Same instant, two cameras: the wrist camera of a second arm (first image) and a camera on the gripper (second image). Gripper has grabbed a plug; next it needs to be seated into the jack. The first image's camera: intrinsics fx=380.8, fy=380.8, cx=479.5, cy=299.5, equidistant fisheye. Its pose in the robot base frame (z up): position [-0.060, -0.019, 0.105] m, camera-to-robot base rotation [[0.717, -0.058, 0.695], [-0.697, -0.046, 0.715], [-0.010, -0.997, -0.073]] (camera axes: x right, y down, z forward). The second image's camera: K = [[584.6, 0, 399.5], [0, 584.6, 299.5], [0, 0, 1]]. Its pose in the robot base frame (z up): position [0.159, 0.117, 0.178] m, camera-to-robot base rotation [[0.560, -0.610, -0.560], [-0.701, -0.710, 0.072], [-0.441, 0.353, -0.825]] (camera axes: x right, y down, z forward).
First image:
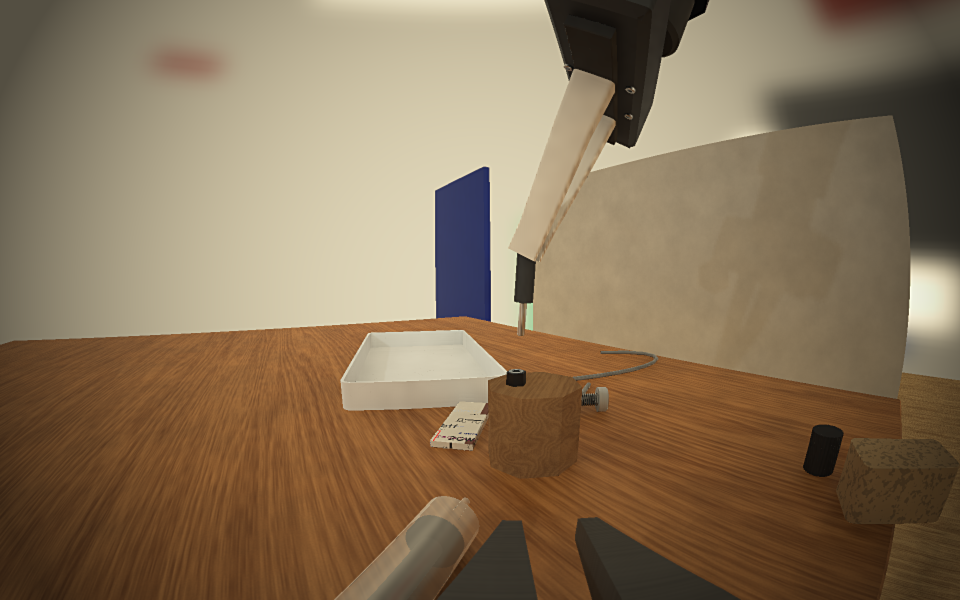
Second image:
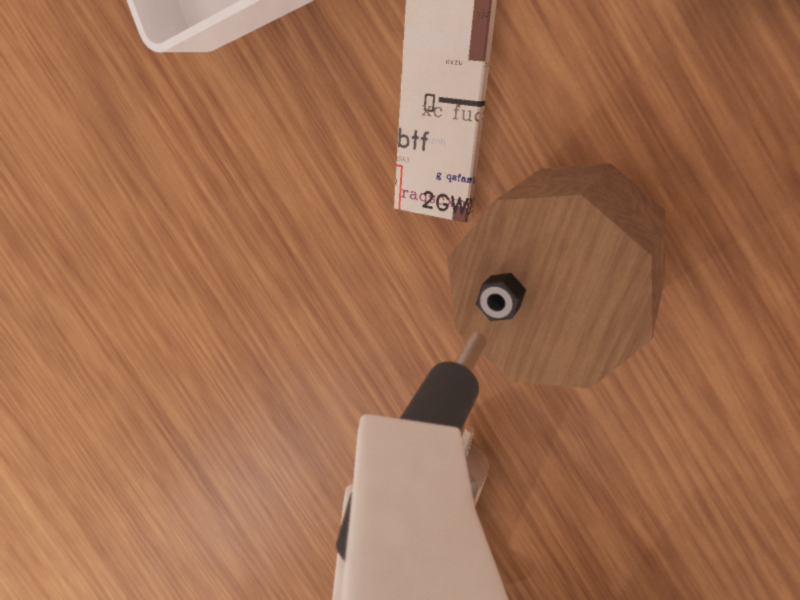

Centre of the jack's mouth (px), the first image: (516, 371)
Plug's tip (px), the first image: (520, 335)
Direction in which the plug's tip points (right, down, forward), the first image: [-0.06, 0.99, 0.13]
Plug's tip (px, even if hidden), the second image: (478, 339)
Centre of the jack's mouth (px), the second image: (496, 302)
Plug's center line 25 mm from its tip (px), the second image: (441, 405)
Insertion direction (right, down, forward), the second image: [0.44, -0.35, 0.83]
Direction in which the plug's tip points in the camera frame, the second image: [0.37, -0.41, 0.83]
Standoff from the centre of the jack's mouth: 19.6 mm
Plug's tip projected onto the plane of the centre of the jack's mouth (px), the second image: (505, 306)
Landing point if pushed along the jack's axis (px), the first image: (520, 371)
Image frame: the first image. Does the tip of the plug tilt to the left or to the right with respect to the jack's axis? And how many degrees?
Left, 4 deg
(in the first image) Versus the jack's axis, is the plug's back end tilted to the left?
No
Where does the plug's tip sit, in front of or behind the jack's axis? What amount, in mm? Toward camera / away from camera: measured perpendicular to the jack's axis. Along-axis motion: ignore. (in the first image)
In front, 0.6 mm
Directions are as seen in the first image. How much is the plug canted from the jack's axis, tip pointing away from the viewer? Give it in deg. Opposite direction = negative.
3
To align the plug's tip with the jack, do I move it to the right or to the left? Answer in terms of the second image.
Left
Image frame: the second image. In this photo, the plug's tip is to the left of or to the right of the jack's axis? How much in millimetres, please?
Right, 2.3 mm
